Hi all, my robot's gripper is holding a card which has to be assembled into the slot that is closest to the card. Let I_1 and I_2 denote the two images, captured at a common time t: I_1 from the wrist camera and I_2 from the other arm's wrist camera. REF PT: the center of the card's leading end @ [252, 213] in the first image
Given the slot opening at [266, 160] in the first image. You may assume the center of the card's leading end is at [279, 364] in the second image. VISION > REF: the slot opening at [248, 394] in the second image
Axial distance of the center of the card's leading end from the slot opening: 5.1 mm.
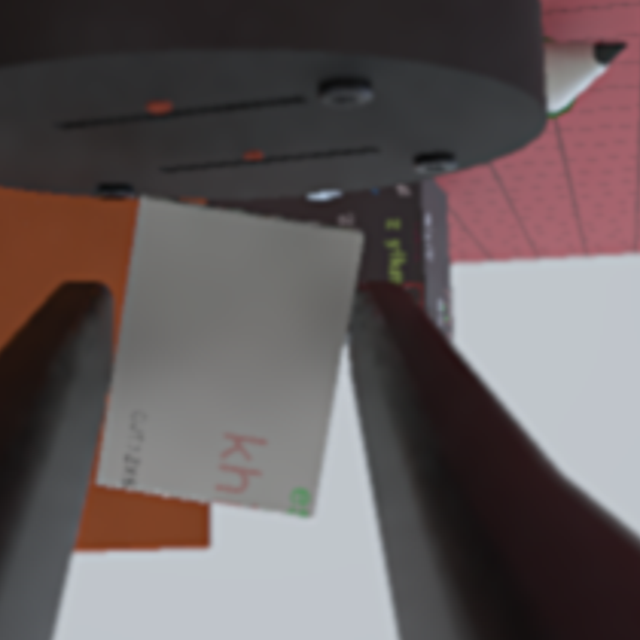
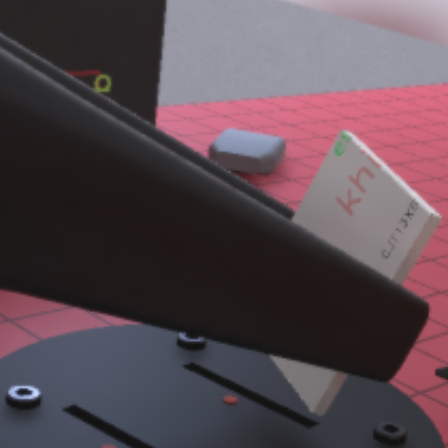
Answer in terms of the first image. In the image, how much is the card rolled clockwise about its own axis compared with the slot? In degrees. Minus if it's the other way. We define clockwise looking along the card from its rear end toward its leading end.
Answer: +21

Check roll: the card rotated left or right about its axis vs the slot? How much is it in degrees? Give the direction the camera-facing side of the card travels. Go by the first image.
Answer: right, 21 deg

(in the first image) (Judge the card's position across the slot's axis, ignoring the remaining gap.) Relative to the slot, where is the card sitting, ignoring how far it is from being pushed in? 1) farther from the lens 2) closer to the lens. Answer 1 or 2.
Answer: 1

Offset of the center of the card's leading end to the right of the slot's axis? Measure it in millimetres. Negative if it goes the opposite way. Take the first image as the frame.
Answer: -2

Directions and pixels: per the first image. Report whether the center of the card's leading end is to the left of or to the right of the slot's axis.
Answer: left

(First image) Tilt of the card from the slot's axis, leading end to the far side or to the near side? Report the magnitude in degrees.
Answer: near side, 17 deg

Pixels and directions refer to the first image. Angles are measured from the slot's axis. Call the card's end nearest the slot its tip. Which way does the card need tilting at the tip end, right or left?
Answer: Left

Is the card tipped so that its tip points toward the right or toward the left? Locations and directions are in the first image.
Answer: Its tip points toward the right.
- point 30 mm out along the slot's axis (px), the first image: [273, 450]
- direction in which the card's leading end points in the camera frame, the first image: [0.16, -0.98, -0.11]
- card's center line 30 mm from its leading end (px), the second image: [382, 183]
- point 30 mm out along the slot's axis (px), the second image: [275, 193]
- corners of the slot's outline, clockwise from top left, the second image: [181, 366], [192, 362], [320, 423], [309, 428]
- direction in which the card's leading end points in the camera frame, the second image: [-0.47, 0.80, 0.36]
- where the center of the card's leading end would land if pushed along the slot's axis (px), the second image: [274, 395]
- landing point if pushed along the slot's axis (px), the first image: [251, 167]
